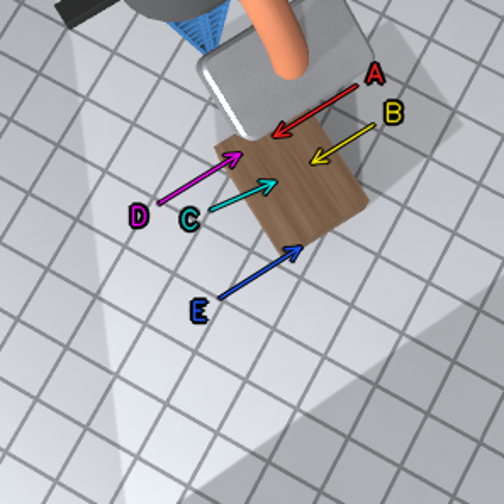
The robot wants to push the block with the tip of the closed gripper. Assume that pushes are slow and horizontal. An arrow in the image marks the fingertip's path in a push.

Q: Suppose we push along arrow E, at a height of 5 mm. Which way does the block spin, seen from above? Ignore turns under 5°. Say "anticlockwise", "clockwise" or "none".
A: anticlockwise
